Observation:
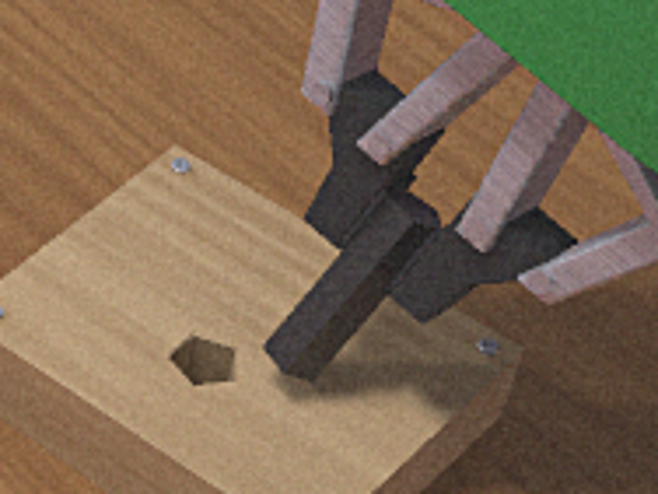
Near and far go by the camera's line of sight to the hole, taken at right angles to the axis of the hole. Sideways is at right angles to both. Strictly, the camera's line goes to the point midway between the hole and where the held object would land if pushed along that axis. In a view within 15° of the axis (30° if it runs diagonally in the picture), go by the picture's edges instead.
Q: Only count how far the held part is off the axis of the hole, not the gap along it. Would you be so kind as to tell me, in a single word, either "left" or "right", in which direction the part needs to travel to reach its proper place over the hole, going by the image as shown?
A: left

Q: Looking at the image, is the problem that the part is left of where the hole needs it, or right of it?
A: It's right of it.

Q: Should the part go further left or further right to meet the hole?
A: left

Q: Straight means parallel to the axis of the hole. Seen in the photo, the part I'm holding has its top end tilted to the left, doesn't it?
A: No

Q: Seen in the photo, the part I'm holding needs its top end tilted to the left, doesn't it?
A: Yes

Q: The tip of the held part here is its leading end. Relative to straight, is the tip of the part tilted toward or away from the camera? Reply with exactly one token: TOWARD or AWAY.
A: TOWARD

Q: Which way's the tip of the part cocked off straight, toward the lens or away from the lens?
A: Toward
